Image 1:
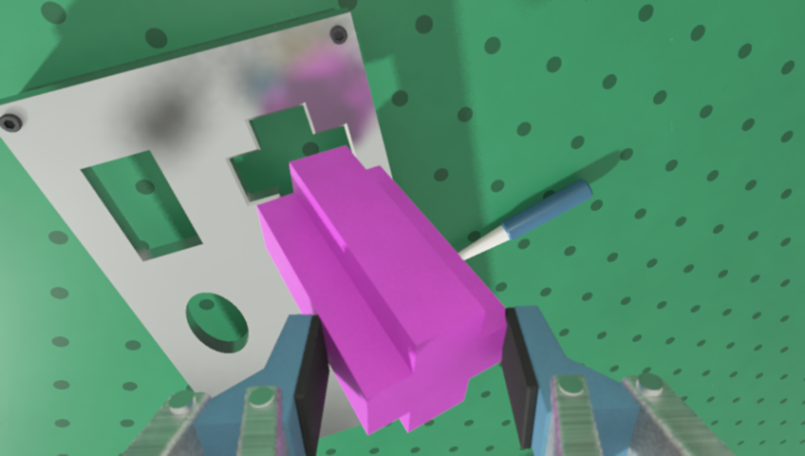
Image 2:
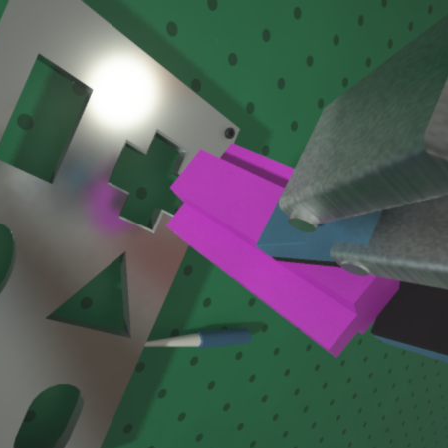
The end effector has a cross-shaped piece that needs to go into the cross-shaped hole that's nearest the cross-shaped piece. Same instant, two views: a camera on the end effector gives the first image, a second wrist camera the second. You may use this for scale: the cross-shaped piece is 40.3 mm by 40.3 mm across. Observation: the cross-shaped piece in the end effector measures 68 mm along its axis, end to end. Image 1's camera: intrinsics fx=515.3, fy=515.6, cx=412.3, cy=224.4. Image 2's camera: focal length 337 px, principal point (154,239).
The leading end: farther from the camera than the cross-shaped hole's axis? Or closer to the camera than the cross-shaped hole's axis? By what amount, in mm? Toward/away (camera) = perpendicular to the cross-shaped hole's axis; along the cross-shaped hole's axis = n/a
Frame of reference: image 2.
7.1 mm farther

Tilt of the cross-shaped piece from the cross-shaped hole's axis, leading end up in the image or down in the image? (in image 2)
Up

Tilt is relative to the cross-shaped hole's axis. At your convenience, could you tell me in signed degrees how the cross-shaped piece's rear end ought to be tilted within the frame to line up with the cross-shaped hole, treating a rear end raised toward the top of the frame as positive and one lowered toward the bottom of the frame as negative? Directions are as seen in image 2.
+17°

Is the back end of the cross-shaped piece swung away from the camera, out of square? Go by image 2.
Yes

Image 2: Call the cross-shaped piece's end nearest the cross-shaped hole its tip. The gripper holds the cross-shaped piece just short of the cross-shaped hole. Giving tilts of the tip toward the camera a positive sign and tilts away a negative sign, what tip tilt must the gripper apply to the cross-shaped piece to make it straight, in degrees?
-12°

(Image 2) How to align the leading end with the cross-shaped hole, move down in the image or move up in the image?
Up

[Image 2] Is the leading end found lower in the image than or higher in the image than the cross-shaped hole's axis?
Lower

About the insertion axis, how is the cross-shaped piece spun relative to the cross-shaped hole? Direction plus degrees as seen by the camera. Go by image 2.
CW 10°

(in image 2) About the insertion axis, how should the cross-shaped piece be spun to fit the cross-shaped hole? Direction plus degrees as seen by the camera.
CCW 10°
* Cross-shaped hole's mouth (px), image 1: (296,166)
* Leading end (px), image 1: (323,205)
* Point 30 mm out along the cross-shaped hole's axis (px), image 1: (300,211)
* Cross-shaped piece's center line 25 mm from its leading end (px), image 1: (359,257)
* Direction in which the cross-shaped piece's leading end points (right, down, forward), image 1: [-0.52, -0.61, 0.60]
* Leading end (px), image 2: (207,195)
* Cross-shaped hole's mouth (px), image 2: (155,182)
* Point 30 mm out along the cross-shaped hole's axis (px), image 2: (193,188)
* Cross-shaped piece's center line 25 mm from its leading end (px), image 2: (256,224)
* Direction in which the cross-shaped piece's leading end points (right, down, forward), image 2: [-0.58, -0.49, 0.65]
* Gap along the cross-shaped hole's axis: 30.9 mm
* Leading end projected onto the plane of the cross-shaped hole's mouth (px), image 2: (167,188)
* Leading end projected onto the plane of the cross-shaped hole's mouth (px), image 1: (315,160)

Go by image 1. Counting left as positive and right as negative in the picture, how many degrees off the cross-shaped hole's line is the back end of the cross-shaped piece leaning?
-18°

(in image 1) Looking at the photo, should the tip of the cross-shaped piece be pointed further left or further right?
It should be pointed further right.
